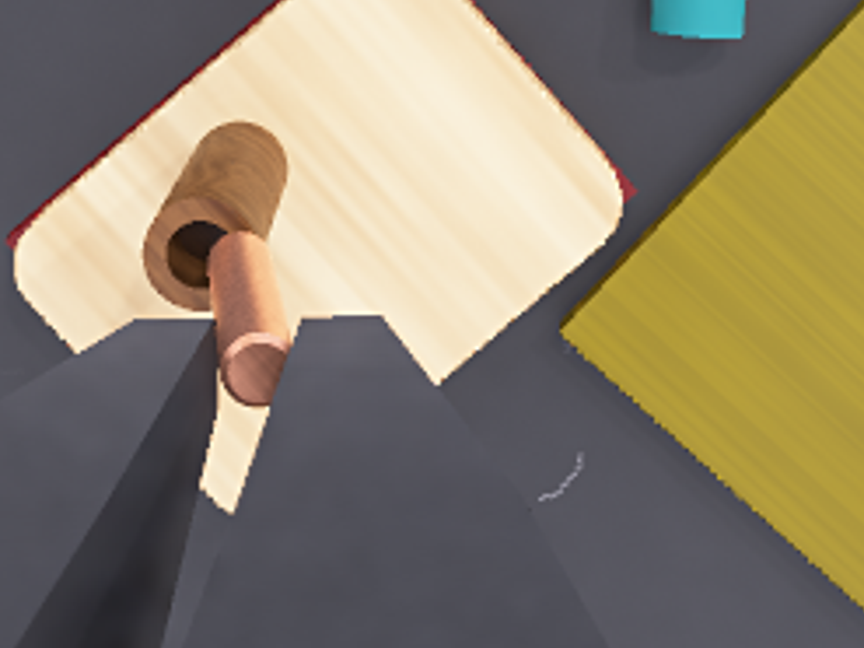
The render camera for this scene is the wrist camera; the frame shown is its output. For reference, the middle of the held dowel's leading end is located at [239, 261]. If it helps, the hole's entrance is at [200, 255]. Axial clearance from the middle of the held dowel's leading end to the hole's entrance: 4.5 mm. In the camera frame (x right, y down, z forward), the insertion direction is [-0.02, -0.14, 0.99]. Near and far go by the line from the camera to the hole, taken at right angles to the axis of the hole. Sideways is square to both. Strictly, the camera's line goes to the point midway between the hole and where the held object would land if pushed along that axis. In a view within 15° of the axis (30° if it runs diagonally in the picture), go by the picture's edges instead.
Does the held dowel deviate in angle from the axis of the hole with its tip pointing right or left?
left
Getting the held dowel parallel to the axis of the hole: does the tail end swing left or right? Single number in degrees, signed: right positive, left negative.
-7
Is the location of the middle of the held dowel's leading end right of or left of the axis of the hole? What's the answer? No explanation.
right
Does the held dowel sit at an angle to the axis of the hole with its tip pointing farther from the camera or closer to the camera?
farther
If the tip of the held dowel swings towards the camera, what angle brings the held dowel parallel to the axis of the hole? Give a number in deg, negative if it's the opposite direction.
3
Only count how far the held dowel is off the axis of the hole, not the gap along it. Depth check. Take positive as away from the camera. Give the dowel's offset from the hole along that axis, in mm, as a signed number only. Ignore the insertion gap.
-2.2
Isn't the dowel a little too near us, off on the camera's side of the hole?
Yes
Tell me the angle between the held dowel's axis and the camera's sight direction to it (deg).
15
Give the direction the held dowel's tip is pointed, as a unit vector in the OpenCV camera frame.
[-0.16, -0.14, 0.98]
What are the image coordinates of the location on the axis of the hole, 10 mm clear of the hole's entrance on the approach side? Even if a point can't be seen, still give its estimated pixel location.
[189, 280]
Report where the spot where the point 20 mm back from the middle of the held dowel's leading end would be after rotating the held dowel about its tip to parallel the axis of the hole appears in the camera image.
[219, 317]
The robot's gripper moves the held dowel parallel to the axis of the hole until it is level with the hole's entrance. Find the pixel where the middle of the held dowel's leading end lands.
[244, 250]
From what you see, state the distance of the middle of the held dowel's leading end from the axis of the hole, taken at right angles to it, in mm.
4.6
